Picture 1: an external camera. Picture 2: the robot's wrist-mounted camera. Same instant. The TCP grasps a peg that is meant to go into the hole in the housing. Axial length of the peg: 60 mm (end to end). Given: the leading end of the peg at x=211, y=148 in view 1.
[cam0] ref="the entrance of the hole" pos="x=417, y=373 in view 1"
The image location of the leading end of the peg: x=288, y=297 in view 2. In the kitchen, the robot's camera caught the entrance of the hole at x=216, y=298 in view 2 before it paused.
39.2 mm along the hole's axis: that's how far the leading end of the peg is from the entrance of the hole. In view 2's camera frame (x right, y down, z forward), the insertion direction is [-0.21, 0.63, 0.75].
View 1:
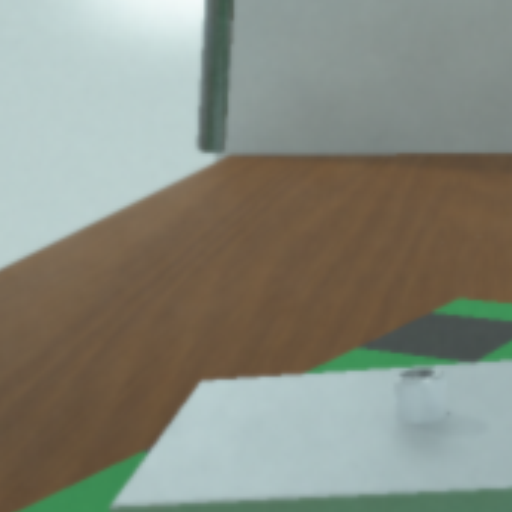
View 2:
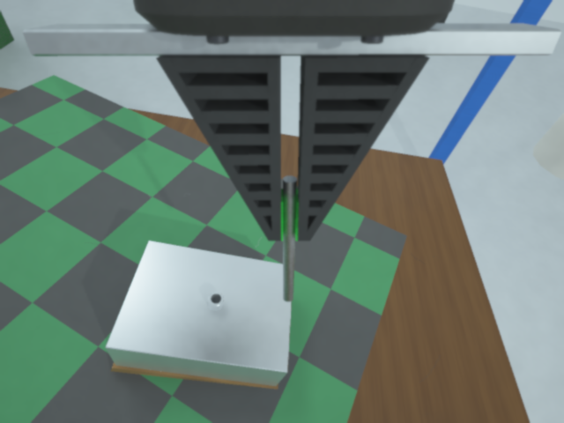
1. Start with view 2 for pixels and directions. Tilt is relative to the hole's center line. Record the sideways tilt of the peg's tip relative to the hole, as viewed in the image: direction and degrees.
Right, 15°

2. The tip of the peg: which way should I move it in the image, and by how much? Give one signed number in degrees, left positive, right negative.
15°

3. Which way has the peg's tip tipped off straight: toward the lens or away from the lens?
Toward the lens, by 13°.

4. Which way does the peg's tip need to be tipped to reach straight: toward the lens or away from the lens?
Away from the lens, by 13°.

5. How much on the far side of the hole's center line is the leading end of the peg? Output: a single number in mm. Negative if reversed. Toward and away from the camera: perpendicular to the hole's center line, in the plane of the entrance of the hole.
-7.1

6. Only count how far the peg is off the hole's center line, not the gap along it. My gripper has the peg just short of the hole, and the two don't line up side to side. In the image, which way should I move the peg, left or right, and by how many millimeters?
Left, 33.7 mm

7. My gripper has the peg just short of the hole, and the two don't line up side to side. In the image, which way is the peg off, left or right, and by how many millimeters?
Right, 33.7 mm
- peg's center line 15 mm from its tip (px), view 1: x=215, y=64
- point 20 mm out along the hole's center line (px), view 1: x=406, y=254
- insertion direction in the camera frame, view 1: [0.11, 0.98, 0.19]
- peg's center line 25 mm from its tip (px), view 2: x=288, y=255
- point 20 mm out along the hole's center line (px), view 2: x=218, y=281
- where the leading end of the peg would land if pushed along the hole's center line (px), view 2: x=271, y=329
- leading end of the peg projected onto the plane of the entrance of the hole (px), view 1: x=237, y=367

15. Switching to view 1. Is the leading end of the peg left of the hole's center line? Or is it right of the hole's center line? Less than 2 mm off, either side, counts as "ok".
left

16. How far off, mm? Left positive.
30.3 mm

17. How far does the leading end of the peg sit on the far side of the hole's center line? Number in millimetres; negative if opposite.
16.3

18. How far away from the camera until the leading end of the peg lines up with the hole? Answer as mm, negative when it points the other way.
-16.3
